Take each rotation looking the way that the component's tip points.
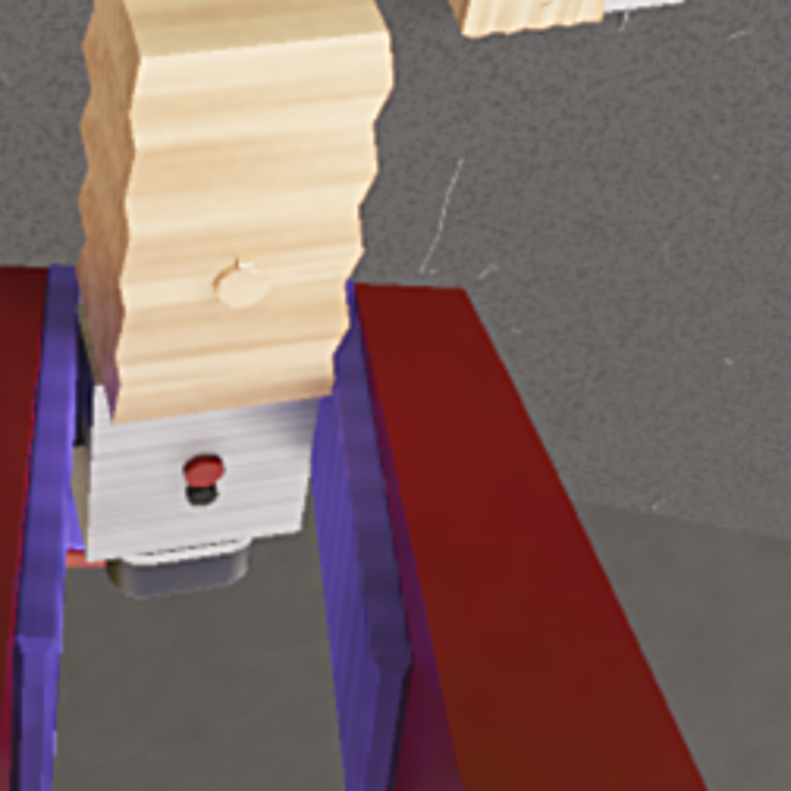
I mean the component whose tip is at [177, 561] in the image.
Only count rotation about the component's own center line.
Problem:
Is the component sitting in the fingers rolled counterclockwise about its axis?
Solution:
yes
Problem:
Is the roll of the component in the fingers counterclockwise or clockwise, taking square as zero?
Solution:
counterclockwise
